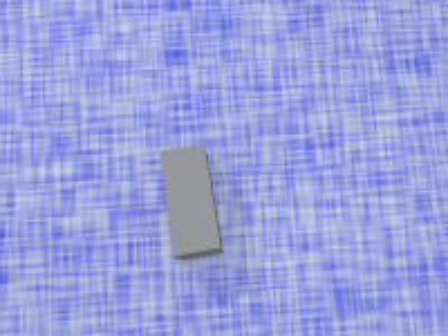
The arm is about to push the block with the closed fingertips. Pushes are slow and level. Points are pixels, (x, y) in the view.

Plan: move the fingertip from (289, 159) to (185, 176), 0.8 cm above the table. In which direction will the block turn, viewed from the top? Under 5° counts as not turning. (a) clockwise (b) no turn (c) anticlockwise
c
